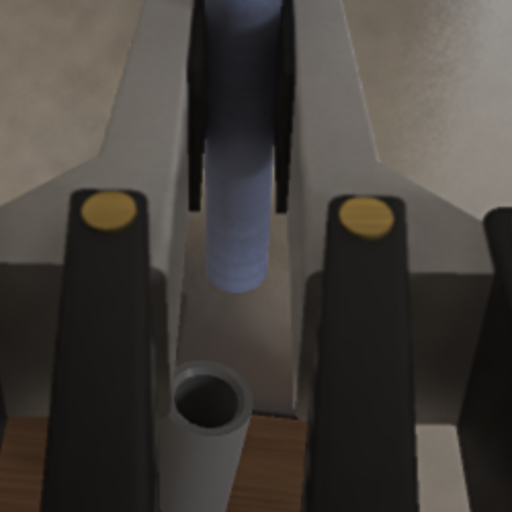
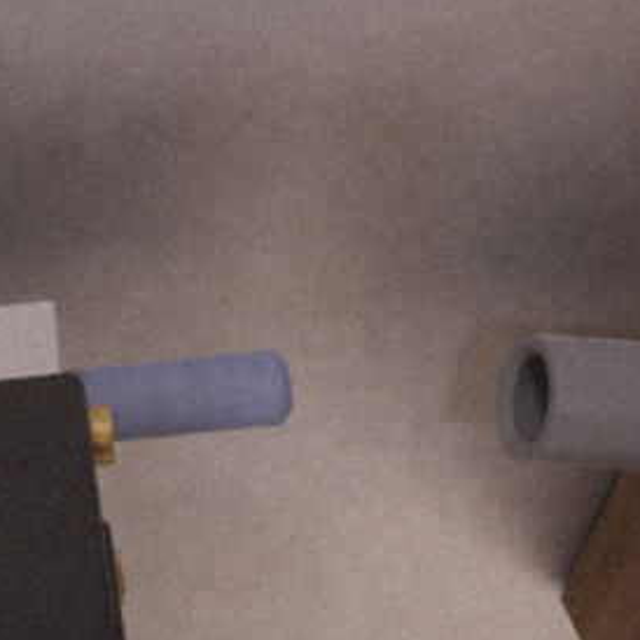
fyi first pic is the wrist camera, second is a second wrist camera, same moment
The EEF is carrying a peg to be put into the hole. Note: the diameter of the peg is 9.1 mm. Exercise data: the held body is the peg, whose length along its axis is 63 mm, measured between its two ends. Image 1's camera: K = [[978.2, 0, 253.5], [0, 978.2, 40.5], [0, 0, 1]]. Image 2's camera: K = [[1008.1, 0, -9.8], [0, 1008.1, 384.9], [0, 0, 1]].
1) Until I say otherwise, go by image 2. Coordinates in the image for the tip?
[286, 386]
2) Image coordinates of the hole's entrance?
[523, 397]
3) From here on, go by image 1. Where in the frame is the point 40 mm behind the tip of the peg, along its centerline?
[241, 54]
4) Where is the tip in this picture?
[236, 274]
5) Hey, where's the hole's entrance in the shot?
[207, 396]
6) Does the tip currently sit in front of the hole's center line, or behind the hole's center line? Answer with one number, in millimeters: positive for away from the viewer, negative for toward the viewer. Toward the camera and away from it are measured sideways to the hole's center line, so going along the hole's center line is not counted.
-1.1
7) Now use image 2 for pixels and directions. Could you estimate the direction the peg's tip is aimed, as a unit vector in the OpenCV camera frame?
[0.99, -0.10, -0.08]
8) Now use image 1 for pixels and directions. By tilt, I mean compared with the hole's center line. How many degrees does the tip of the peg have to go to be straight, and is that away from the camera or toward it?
7°, toward the camera
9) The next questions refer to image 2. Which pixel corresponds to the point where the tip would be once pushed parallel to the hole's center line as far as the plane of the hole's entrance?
[526, 403]
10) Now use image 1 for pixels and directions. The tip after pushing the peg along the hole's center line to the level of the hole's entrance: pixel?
[207, 402]
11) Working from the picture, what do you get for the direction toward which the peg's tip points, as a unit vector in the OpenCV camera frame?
[-0.03, 0.82, 0.57]
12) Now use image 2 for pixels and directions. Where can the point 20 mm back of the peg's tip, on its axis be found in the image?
[118, 403]
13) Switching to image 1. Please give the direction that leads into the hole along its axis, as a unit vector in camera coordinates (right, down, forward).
[-0.18, 0.86, 0.48]
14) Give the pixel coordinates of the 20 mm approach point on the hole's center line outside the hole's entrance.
[227, 307]
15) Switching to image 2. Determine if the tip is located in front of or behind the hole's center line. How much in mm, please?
in front, 0.9 mm
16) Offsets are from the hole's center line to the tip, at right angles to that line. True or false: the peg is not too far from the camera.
True
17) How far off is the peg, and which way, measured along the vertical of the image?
0.6 mm toward the bottom
